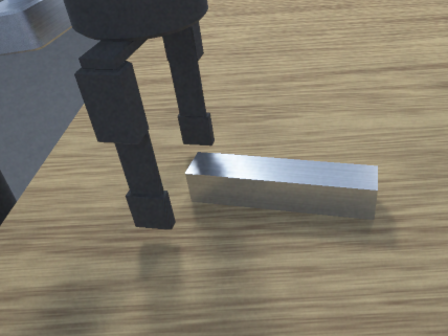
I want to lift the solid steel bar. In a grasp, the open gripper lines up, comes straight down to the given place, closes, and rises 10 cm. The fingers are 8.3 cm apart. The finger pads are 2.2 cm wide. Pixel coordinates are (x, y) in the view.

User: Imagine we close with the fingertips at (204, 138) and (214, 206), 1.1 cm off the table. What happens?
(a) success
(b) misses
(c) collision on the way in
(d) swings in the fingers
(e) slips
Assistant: d
